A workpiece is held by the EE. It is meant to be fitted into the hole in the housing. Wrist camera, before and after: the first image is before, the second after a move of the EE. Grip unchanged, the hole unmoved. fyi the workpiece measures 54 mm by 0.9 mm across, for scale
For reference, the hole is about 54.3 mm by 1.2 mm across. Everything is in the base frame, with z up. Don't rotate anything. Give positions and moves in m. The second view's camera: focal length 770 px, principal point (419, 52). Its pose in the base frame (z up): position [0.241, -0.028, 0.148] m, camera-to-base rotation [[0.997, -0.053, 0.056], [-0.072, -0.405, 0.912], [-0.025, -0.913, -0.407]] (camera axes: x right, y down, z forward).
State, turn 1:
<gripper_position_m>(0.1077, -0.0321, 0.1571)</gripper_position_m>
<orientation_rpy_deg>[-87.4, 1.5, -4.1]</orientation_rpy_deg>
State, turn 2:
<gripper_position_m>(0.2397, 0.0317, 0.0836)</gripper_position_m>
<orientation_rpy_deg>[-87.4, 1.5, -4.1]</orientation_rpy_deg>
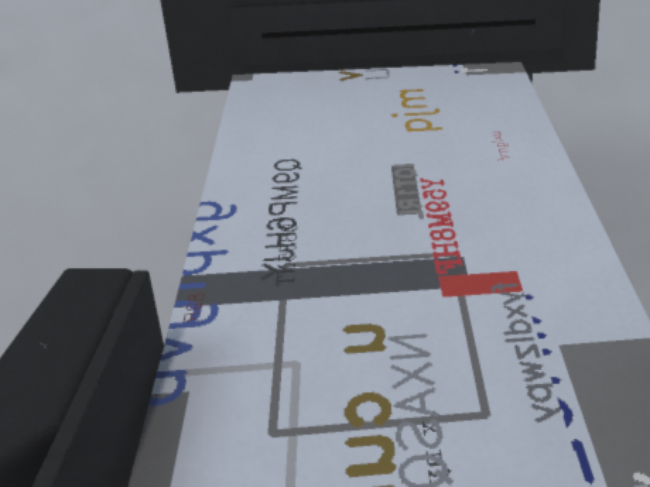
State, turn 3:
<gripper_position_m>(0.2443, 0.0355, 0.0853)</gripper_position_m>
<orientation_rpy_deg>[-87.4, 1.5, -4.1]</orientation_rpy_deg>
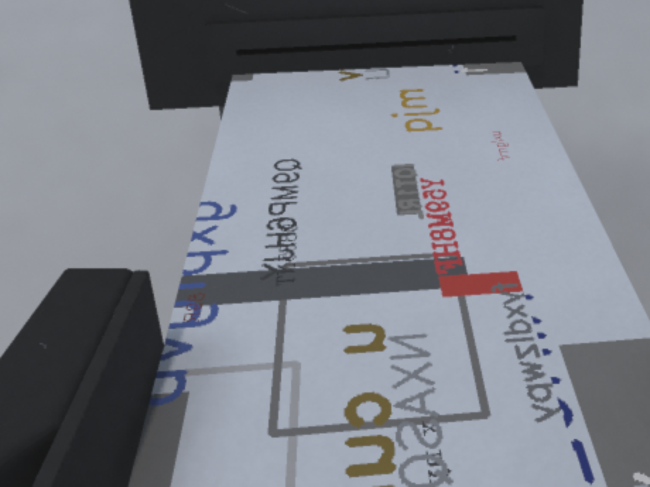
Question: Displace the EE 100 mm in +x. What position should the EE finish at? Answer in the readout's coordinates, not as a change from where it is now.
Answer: (0.3443, 0.0355, 0.0853)

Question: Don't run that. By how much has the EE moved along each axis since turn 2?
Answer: (0.0046, 0.0038, 0.0017)

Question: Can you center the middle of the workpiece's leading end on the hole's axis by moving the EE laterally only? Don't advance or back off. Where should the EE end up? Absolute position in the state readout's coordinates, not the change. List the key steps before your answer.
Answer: Now at (0.2443, 0.0355, 0.0853)
Move by (0.0000, 0.0000, 0.0024)
x: 0.2443 + 0.0000 = 0.2443
y: 0.0355 + 0.0000 = 0.0355
z: 0.0853 + 0.0024 = 0.0877
=> (0.2443, 0.0355, 0.0877)
